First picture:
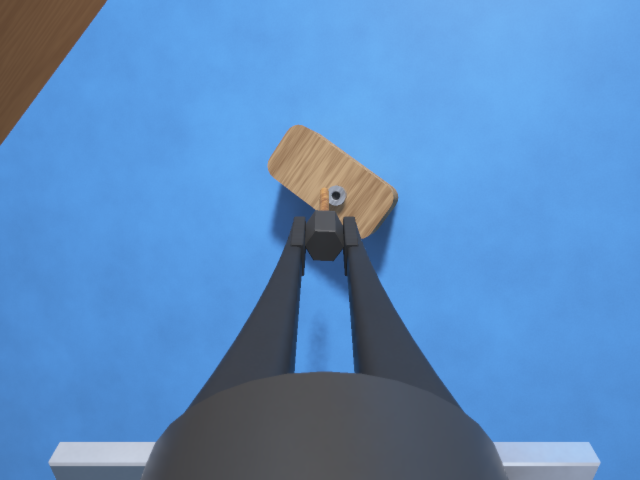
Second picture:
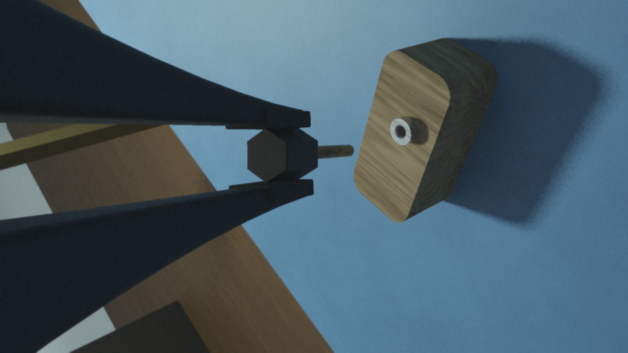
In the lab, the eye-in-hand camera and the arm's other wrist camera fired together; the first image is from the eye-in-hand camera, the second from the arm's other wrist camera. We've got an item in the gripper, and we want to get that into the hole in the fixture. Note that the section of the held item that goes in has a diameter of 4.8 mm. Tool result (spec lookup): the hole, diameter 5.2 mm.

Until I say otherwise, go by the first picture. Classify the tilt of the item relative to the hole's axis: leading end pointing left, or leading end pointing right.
left
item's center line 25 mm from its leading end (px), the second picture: (318, 152)
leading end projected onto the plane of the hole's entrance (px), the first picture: (336, 191)
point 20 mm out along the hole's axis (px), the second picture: (367, 145)
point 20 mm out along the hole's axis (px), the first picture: (327, 195)
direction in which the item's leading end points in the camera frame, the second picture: [0.49, -0.07, 0.87]
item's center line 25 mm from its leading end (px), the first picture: (324, 212)
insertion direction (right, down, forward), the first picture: [0.24, -0.09, 0.97]
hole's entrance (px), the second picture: (400, 132)
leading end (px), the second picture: (348, 150)
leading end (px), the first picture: (324, 191)
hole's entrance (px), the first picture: (335, 195)
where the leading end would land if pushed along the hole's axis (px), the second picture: (396, 131)

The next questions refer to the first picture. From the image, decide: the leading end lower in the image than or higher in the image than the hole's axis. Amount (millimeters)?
2 mm higher

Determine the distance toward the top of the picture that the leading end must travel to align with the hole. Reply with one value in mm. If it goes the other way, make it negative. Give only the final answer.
-2

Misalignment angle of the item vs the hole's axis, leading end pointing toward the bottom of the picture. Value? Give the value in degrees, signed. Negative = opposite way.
-24

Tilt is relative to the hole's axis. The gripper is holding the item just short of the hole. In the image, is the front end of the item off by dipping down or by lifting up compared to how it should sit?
up
